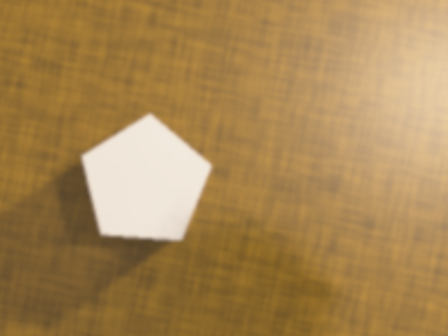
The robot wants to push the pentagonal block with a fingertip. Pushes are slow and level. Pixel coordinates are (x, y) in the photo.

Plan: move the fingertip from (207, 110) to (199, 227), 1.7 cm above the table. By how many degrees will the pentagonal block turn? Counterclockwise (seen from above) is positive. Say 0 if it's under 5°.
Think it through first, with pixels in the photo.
In the photo, it goes mostly down.
The center of mass is at (143, 183).
The push's line passes right of the center of mass.
Pushing down, right of the center of mass, turns it clockwise.
Answer: -39
